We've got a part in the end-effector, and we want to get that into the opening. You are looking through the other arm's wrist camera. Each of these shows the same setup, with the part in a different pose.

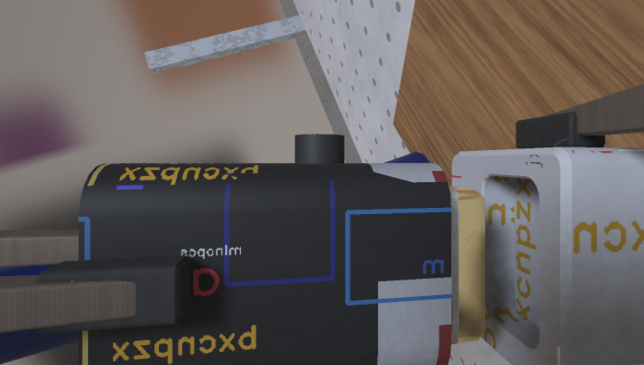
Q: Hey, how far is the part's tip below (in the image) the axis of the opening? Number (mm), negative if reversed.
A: 0.0
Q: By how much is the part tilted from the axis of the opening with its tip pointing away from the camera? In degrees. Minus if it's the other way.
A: 0
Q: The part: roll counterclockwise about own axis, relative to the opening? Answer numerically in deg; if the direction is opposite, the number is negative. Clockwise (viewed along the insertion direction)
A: 0
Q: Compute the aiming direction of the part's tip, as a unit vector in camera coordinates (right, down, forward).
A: [0.98, 0.00, 0.19]

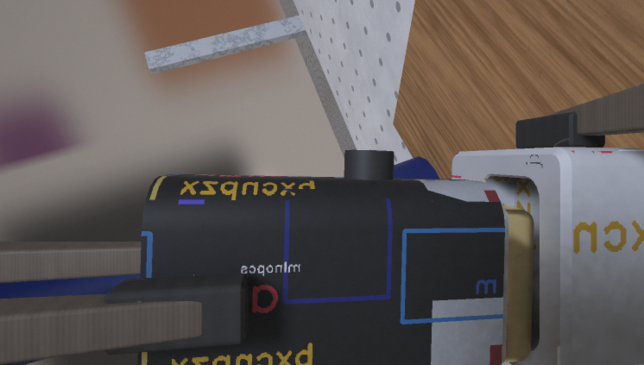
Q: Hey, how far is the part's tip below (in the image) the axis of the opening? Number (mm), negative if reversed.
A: 3.7
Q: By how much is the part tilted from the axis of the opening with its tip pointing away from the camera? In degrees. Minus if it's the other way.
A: 1
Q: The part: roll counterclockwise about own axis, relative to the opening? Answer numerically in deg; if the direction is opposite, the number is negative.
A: 0
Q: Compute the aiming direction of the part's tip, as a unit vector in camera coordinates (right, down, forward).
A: [0.98, 0.03, 0.20]

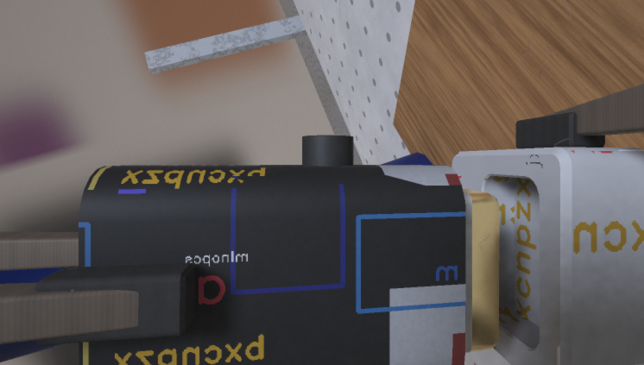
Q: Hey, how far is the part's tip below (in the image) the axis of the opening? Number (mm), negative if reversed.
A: 1.0
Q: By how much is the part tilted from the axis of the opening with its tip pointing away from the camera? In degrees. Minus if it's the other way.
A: 0
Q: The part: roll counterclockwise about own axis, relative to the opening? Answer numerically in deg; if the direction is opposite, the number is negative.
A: 0
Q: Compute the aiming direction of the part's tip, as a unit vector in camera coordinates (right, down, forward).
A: [0.98, 0.00, 0.19]

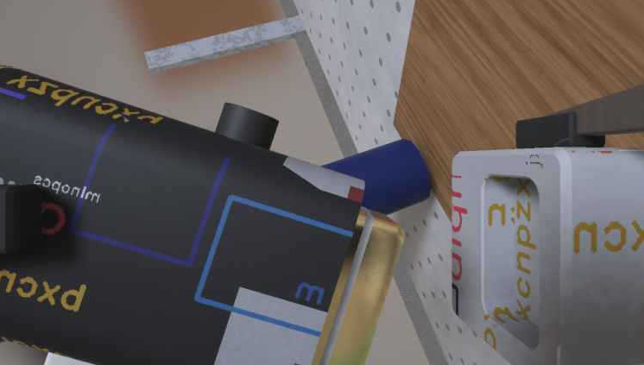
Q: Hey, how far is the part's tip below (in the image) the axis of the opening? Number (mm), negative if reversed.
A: 6.2
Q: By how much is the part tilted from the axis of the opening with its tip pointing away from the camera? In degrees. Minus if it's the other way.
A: 0
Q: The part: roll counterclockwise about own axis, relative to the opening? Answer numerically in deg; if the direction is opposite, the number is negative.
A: 0
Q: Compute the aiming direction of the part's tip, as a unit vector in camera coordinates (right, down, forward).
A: [0.95, 0.31, 0.07]

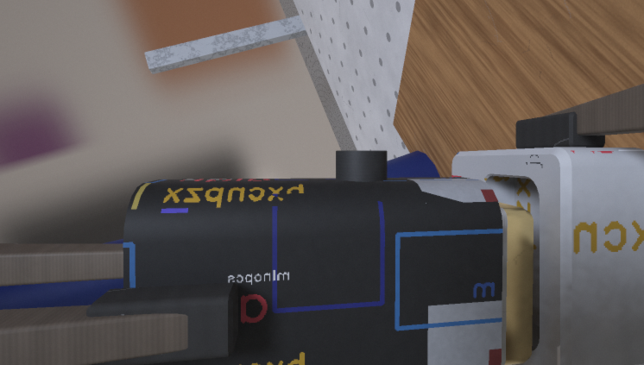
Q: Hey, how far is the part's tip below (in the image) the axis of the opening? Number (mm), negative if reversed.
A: 3.5
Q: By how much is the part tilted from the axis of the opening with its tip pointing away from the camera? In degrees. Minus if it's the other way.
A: 0
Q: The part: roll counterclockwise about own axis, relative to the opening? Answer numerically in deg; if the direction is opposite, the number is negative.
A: -1
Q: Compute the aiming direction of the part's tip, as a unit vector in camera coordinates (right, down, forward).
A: [0.98, 0.00, 0.19]

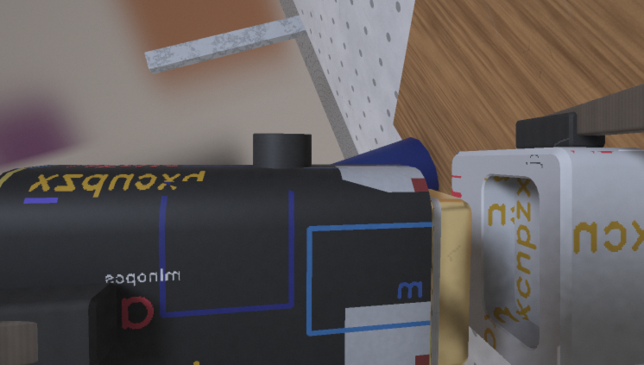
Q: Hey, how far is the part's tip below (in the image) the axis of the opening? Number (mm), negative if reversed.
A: 2.2
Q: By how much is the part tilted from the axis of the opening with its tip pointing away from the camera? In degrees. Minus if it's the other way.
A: 1
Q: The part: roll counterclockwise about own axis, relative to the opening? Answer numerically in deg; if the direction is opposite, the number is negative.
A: -3
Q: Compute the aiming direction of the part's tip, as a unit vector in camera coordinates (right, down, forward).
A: [0.98, 0.00, 0.20]
